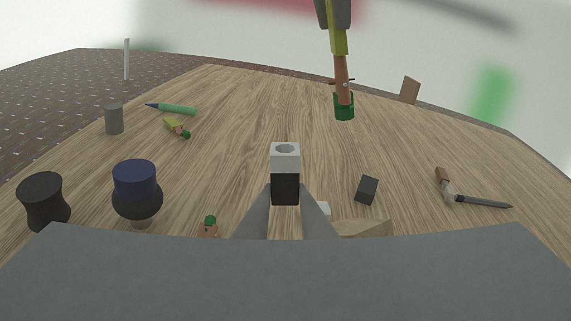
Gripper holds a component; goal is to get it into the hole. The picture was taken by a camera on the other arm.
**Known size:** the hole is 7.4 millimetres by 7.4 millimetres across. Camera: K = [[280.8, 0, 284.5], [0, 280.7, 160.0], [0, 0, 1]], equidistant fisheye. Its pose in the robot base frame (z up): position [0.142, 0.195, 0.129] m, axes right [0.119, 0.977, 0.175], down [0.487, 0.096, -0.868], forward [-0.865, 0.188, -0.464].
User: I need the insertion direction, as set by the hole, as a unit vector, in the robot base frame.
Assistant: [0.00, 0.18, -0.98]

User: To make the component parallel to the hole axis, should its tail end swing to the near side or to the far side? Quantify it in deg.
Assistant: 0°

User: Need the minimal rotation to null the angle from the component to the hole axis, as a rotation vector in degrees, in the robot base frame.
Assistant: [-8, 2, 0]

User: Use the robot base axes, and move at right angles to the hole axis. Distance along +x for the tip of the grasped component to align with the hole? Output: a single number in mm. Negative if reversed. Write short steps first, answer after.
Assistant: Move right ≈ -22.4 mm, along [0.23, 0.96, 0.17]
Move to the far side ≈ -5.0 mm, along [-0.97, 0.23, 0.04]
x: -22.4 × 0.23 + -5.0 × -0.97 = -0.3 mm
Final answer: -0.3

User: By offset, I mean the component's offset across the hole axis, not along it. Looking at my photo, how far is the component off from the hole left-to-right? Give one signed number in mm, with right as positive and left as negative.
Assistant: +22.4 mm

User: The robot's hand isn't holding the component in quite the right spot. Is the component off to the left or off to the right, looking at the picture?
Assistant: It's off to the right.

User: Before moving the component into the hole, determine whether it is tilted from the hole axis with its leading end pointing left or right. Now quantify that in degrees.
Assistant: 8° right

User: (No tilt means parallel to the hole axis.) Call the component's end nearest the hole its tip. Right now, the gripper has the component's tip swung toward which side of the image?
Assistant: Right

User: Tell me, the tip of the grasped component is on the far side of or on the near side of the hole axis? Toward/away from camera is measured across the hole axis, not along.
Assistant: Far side
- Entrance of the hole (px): (285, 148)
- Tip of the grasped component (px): (344, 117)
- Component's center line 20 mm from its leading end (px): (340, 66)
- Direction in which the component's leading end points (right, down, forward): [0.14, 0.87, 0.47]
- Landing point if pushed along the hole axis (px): (341, 145)
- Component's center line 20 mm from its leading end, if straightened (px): (348, 66)
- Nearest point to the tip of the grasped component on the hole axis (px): (285, 119)
